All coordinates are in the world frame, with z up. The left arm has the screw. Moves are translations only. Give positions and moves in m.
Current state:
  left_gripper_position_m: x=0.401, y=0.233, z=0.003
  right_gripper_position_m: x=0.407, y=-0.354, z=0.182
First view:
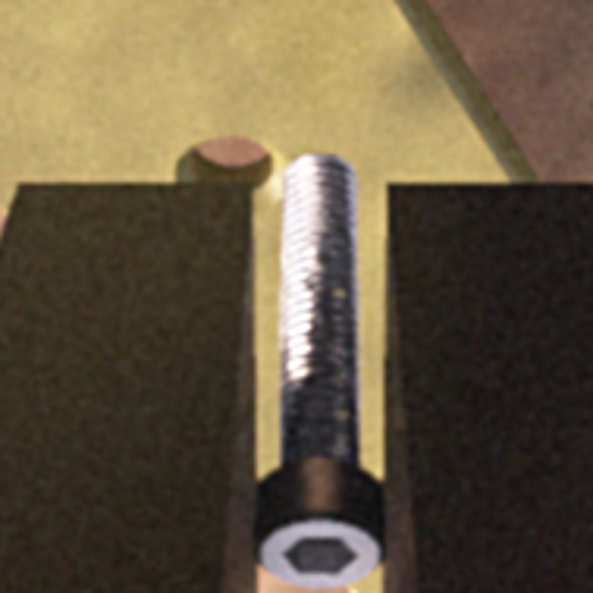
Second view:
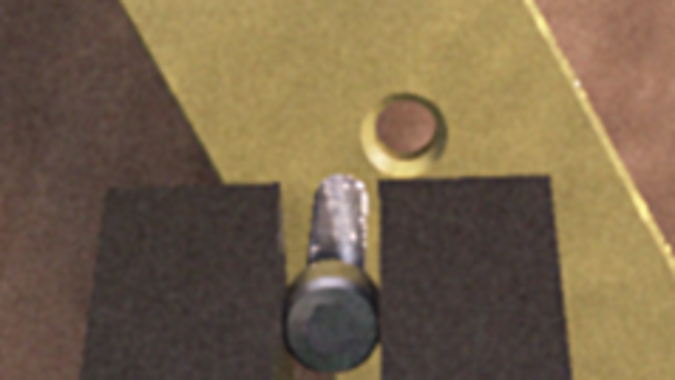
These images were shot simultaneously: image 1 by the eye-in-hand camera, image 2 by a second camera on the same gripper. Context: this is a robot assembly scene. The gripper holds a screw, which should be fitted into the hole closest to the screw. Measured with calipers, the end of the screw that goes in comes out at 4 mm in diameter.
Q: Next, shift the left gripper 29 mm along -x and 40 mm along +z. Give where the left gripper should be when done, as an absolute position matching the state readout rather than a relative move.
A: x=0.372, y=0.233, z=0.043
